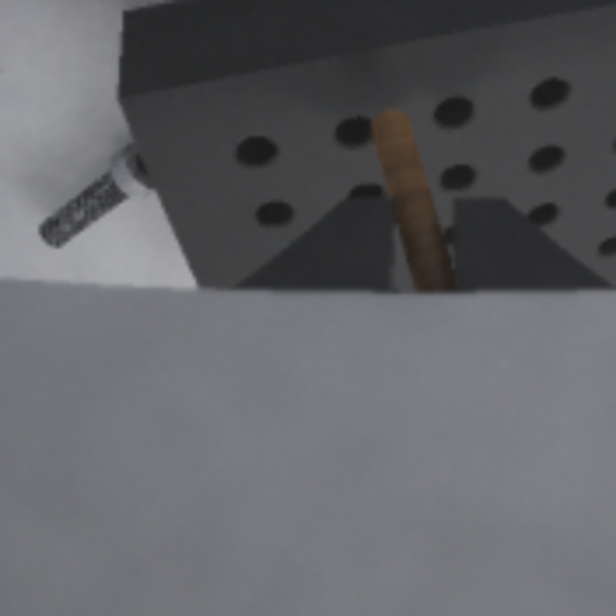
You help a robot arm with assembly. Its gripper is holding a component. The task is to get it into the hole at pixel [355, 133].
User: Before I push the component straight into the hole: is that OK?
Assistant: No. Tilt the component's back end 6.1 degrees towards the camera, pivoting on its tip. Shift the component 4 mm left and 4 mm away from the camera. Then push it straight in.
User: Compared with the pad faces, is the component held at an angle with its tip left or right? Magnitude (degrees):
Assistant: left, 13.9 degrees
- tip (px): (388, 119)
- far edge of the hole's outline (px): (359, 146)
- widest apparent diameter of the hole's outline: 41 px
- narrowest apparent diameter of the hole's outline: 28 px
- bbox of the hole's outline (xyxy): [335, 118, 375, 147]
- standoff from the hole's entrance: 3 mm
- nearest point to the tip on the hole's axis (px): (360, 152)
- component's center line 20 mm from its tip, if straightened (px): (424, 253)
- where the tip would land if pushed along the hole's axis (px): (383, 100)
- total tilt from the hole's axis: 6.2 degrees
